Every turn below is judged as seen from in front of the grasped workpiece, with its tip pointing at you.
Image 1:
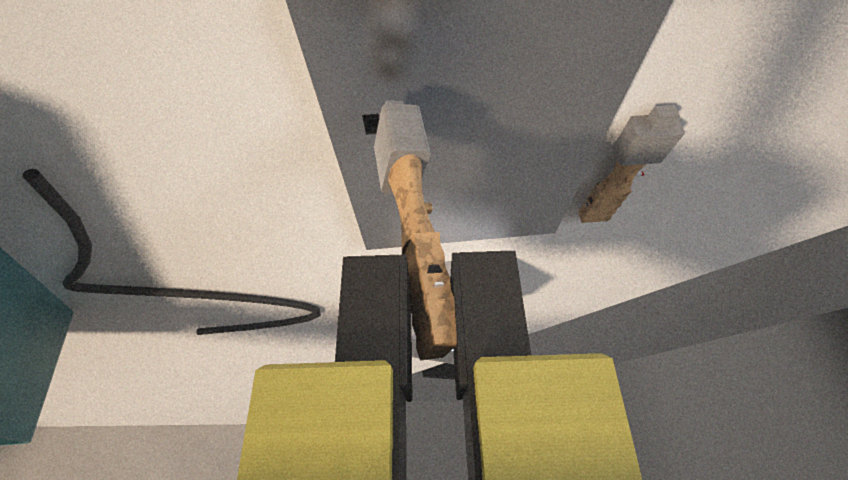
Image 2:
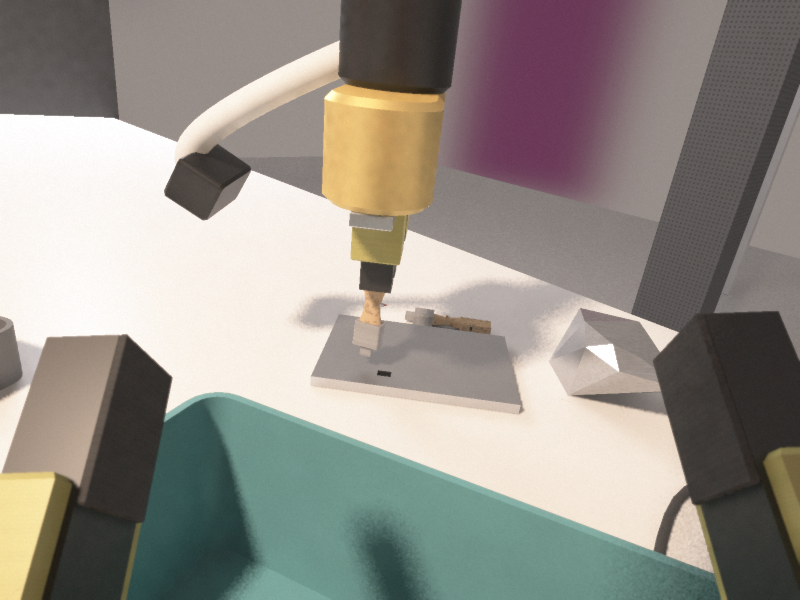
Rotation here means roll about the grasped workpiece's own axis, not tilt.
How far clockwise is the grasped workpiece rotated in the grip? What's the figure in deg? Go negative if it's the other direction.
-15
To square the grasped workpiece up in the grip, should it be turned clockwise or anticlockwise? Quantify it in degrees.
15° clockwise
